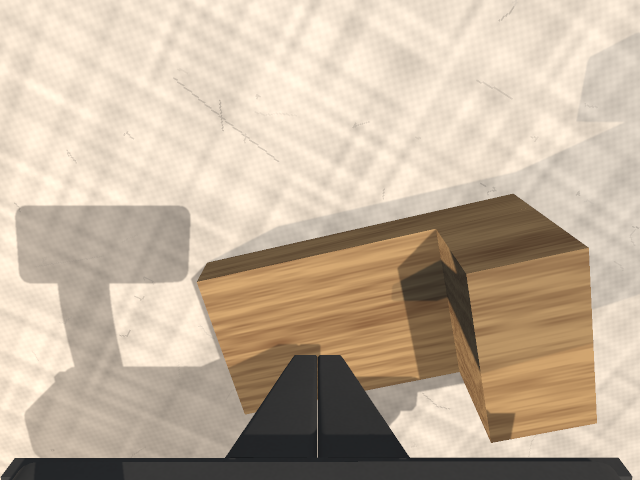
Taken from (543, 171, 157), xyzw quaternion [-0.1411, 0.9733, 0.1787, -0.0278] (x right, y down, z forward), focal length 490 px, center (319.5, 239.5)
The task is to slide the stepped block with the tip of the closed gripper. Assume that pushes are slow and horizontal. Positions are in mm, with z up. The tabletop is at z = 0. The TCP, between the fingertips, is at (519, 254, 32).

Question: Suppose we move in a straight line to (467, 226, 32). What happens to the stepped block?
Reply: It slides along with almost no turn.

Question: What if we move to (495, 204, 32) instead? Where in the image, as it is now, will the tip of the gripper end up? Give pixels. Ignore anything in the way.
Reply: (453, 231)

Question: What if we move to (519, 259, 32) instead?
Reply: (313, 373)

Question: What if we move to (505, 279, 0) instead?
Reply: (334, 372)

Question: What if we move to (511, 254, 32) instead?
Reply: (342, 368)

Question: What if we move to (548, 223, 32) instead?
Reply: (247, 242)
